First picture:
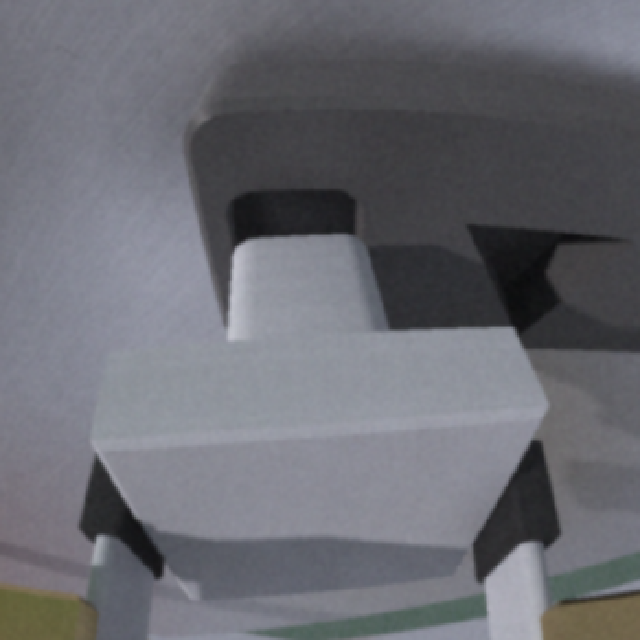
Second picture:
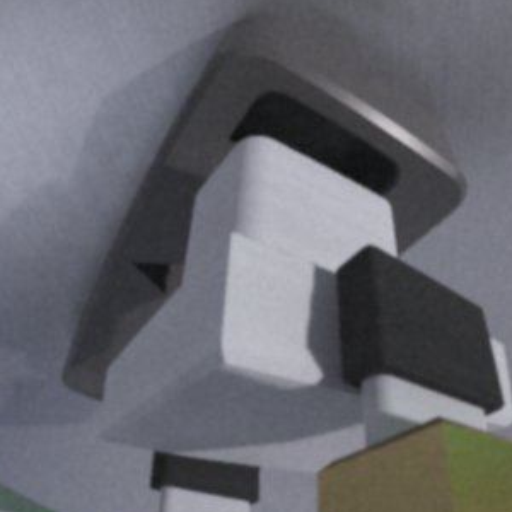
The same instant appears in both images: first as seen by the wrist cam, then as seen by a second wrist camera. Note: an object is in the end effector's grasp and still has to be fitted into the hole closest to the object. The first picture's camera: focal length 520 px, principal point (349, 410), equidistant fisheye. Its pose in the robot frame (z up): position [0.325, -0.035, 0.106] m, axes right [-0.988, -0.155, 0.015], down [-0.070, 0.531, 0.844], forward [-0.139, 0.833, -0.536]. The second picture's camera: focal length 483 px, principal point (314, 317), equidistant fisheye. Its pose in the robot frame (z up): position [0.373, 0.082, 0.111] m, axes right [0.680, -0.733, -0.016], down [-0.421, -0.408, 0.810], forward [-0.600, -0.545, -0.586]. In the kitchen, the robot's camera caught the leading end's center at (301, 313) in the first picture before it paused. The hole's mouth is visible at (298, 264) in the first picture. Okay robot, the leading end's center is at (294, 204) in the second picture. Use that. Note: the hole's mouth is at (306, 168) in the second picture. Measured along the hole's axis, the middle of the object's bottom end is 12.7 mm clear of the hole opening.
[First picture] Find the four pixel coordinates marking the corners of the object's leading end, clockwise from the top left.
(230, 240), (369, 233), (357, 371), (248, 378)
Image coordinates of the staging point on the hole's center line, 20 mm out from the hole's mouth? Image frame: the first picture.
(293, 334)
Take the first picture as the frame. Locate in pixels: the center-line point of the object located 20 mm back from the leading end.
(308, 387)
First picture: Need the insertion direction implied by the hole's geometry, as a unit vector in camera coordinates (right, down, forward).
[-0.02, -0.84, 0.54]
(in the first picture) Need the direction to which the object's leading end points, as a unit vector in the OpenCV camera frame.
[-0.13, -0.78, 0.62]
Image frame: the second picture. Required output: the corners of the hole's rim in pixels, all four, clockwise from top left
(265, 86), (404, 171), (338, 234), (208, 169)
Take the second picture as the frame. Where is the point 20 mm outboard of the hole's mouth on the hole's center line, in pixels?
(303, 229)
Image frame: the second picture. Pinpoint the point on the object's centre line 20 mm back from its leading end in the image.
(293, 287)
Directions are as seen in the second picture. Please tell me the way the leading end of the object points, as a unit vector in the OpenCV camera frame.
[-0.01, -0.89, 0.45]
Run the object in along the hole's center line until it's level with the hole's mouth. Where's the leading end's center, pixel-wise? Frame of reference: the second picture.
(296, 168)
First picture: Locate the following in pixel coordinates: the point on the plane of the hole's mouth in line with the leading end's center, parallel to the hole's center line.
(304, 270)
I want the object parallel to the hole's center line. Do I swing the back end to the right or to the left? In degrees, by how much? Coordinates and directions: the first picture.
5.7° left
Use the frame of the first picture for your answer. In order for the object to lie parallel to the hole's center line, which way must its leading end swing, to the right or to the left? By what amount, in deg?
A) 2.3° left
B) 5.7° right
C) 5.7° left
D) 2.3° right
B
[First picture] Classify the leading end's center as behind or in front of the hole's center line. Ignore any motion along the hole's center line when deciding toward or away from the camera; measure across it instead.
Behind
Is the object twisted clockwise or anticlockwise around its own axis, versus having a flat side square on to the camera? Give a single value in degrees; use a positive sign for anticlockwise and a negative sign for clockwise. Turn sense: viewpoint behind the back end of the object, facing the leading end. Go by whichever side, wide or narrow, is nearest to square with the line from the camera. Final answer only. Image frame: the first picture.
-3.2
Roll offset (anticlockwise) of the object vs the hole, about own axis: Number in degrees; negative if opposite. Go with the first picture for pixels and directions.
-2.2
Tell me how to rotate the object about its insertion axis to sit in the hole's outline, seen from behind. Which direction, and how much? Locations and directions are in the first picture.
Counterclockwise, 2.2 degrees
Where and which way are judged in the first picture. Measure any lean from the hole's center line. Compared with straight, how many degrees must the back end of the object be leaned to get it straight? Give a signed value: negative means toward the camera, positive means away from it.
+6.9°
